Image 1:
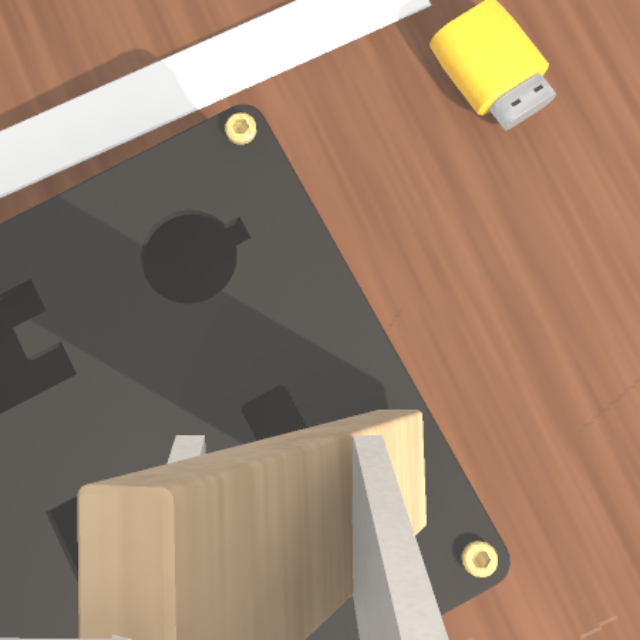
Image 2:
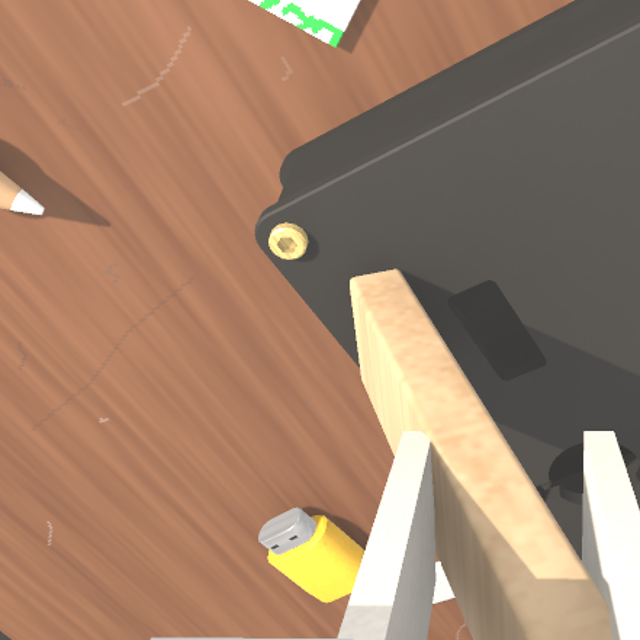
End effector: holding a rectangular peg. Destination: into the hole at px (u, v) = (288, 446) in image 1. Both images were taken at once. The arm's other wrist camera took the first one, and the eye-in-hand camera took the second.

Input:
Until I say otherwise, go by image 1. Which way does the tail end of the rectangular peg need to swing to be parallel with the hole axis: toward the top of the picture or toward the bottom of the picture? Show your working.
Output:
Leading end at (400, 467)
50 mm back along its center line: (311, 517)
If it were straight, that would be at (452, 468)
The difference has a component of 50.2 px toward the bottom of the picture
At about 8.13 px/mm, that's 50.2 / 8.13 = 6.2 mm
Its tail end leans asin(6.2 / 50) = 7° that way, so its leading end points toward the top of the picture
Answer: Up
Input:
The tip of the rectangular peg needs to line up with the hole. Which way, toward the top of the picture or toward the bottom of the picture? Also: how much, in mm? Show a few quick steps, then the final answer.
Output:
Leading end at (400, 467), hole at (288, 446)
Gap along the axis ≈ 2.6 mm
Pushed straight in, it lands at (399, 467)
Its miss has a component of 21.3 px toward the bottom of the picture
Scale that way ≈ 5.47 px/mm
Offset = 21.3 / 5.47 = 3.9 mm
Answer: Up, 3.9 mm
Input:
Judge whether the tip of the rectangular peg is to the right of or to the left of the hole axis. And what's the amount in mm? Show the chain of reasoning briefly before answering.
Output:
Leading end at (400, 467), hole at (288, 446)
Gap along the axis ≈ 2.6 mm
Pushed straight in, it lands at (399, 467)
Its miss has a component of 110.2 px right
Scale that way ≈ 5.39 px/mm
Offset = 110.2 / 5.39 = 20.4 mm
Answer: Right, 20.4 mm
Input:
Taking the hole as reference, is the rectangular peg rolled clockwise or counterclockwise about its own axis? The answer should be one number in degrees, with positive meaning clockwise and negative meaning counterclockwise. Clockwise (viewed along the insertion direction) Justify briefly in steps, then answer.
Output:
Across its leading end, its midline runs from (398, 413) to (402, 522)
Matched to the hole, that would run from (374, 419) to (427, 517)
So it's rolled about 28° clockwise
Answer: +28
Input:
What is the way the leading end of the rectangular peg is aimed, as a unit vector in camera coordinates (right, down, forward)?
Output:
[0.38, 0.06, 0.92]
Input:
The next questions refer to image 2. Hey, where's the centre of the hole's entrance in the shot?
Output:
(498, 332)
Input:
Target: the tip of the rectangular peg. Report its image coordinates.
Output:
(380, 325)
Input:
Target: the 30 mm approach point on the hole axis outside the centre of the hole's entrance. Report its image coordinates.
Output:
(499, 456)
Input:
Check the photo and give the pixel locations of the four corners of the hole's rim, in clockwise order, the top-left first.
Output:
(444, 299), (492, 277), (549, 363), (503, 382)
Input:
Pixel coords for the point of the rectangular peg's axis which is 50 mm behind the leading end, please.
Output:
(475, 511)
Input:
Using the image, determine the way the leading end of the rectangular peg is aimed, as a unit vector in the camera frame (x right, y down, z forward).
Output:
[-0.35, -0.43, 0.83]
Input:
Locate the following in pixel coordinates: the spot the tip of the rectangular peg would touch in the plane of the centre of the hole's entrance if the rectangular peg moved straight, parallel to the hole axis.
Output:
(381, 316)
